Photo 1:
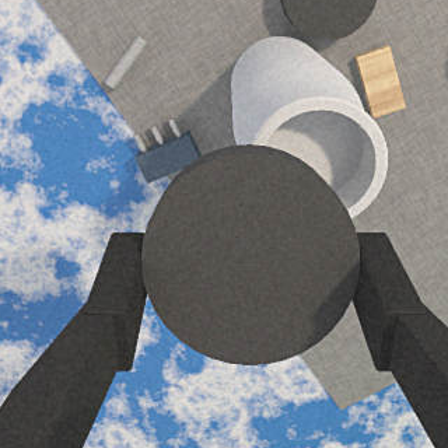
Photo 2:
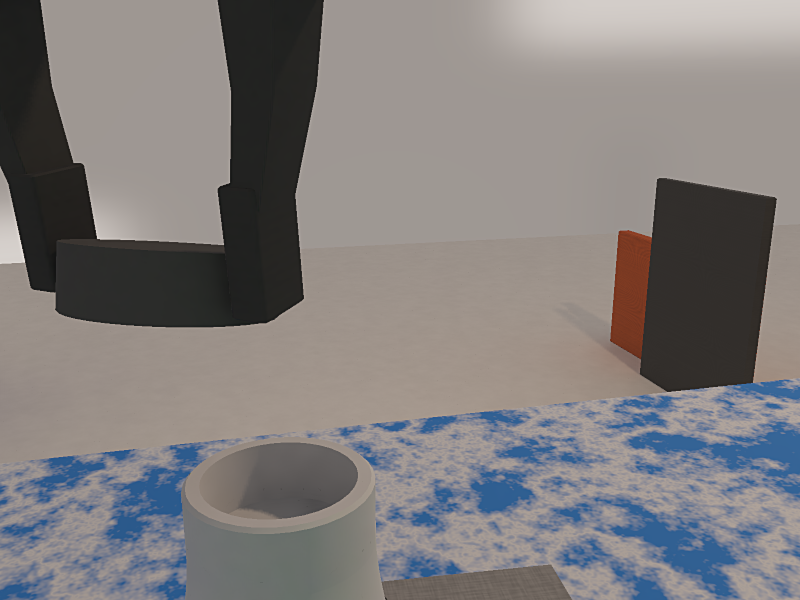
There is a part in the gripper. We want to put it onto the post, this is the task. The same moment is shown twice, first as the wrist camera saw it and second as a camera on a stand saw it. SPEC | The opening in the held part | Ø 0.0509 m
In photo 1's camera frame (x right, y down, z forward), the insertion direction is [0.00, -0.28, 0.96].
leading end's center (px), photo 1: (248, 240)
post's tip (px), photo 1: (318, 165)
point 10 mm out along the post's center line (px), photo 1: (323, 176)
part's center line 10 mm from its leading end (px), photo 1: (249, 252)
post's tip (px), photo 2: (279, 477)
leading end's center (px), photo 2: (171, 312)
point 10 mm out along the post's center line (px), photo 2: (278, 441)
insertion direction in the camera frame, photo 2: [0.00, 0.97, 0.26]
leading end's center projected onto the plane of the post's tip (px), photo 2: (184, 466)
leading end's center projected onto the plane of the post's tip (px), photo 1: (243, 180)

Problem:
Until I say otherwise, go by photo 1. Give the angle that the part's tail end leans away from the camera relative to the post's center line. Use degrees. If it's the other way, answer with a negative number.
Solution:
-10

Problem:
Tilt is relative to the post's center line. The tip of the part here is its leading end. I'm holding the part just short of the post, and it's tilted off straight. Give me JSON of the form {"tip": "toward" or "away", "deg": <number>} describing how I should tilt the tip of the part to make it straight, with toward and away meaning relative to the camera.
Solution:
{"tip": "toward", "deg": 10}

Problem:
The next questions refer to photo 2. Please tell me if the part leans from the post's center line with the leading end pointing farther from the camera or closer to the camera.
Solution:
closer

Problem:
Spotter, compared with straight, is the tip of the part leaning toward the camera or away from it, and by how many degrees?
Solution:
Toward the camera, 8°

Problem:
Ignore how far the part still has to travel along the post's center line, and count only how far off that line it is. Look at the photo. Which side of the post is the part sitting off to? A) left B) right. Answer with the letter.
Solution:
A

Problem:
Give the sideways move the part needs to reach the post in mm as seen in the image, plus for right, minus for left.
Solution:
+24.4 mm
